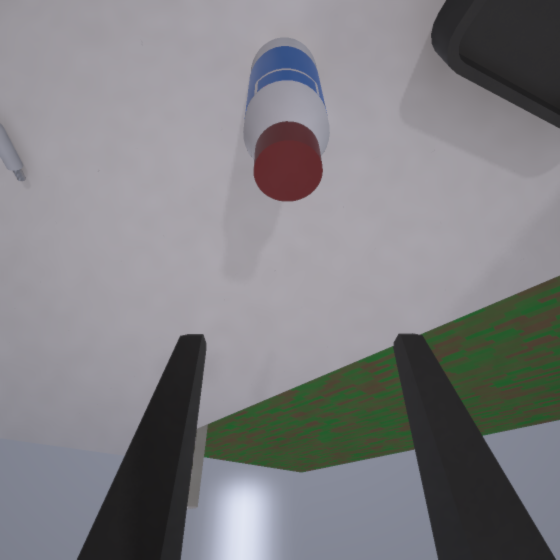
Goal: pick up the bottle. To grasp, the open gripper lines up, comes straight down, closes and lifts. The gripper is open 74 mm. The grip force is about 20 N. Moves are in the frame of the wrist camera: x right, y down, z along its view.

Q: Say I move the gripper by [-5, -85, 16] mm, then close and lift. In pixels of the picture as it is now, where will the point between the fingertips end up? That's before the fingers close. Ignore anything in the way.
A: [287, 138]

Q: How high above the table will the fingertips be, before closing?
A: 79 mm

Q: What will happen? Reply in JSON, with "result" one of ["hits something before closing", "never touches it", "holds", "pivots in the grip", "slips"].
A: {"result": "holds"}

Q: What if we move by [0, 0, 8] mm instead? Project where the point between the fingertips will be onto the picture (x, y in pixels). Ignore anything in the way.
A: [299, 335]

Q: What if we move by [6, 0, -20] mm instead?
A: [322, 349]

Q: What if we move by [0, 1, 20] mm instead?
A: [298, 332]

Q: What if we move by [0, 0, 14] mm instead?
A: [297, 332]
